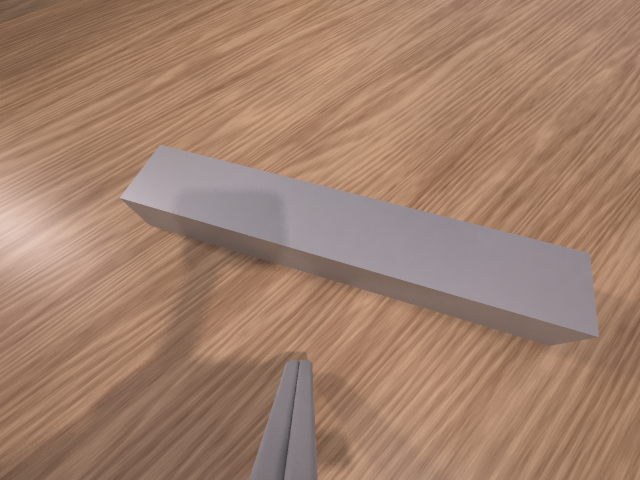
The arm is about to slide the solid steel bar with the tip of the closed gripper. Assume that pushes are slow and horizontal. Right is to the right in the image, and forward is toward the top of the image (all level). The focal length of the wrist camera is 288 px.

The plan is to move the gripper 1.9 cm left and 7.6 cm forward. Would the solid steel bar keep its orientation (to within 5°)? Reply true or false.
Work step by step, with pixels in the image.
The push goes from (299, 363) to (267, 209).
In the image, it goes mostly up.
The center of mass is at (339, 237). Projected to the push's height, it's at (338, 242).
The push's line passes left of the center of mass.
Pushing up, left of the center of mass, turns it clockwise.
Answer: false
